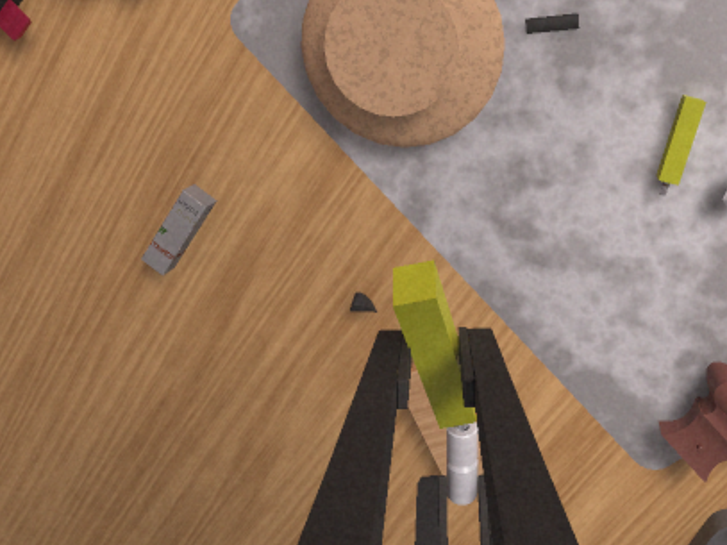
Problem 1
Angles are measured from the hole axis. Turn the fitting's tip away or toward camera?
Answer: toward
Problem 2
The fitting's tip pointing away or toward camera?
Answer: away
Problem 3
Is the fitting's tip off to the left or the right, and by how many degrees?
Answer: The right, 11°
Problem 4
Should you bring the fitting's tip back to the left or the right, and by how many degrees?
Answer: The left, 11°
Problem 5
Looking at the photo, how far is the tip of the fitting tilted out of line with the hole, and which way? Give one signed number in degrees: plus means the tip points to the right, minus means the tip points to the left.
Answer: 11°
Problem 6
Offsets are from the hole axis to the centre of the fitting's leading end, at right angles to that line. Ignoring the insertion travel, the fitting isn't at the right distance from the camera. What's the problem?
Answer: It's too close to the camera.
